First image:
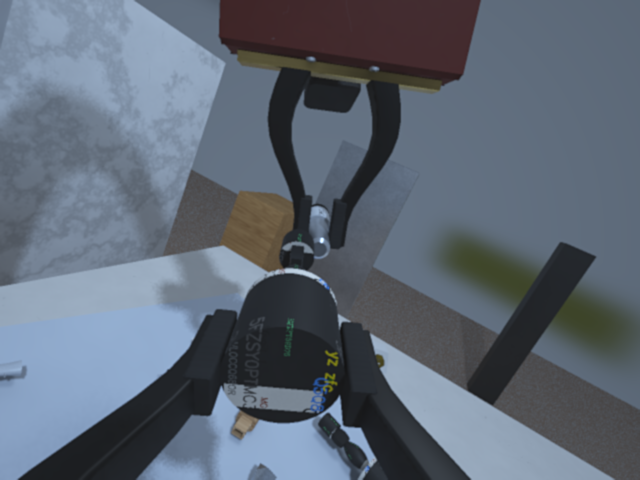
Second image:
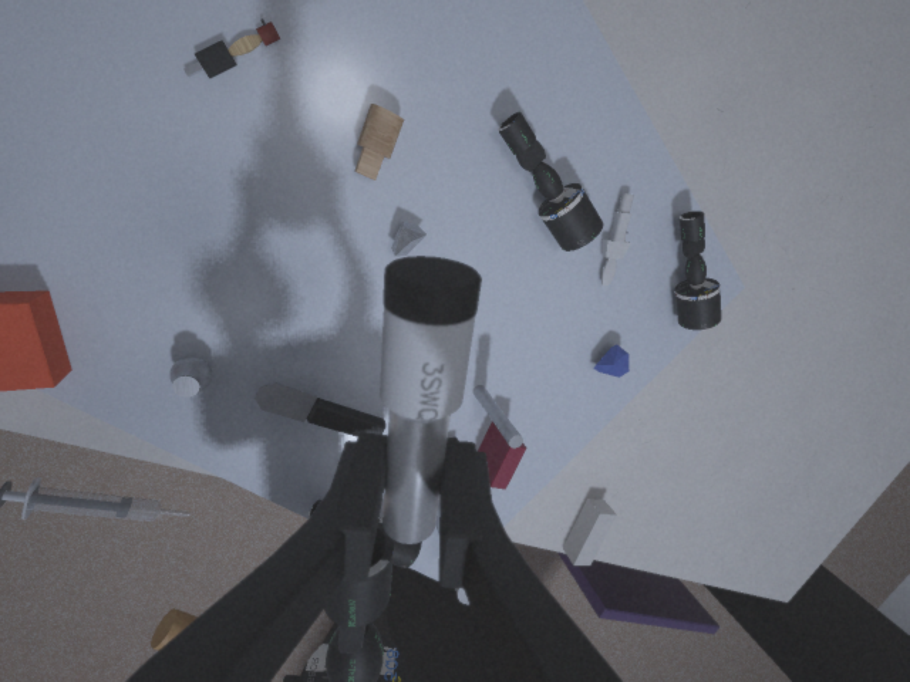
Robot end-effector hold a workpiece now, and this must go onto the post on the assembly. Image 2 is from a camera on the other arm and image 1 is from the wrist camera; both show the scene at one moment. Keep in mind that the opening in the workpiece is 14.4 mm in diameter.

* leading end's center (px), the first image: [298, 243]
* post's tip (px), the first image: [318, 249]
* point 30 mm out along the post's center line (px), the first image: [319, 273]
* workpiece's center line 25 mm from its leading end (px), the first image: [296, 262]
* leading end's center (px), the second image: [357, 545]
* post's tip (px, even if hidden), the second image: [408, 526]
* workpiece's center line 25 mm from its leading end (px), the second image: [356, 606]
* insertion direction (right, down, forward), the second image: [0.11, -0.88, -0.46]
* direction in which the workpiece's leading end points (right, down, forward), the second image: [0.11, -0.88, -0.46]
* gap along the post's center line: 4 mm
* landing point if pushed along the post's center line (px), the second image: [358, 535]
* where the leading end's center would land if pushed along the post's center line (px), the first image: [298, 241]
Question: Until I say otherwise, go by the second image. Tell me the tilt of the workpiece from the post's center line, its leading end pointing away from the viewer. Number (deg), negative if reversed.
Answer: 0
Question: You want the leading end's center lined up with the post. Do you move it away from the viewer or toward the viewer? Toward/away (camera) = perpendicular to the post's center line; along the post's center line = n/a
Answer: away
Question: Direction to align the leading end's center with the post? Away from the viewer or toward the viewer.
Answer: away
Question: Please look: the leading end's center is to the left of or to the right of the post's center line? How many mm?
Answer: 13 mm left
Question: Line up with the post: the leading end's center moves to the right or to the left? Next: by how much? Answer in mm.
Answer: 13 mm right
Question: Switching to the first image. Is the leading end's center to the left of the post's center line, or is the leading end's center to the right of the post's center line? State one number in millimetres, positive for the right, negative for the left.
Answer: -12
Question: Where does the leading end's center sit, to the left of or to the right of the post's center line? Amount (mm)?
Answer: 12 mm left
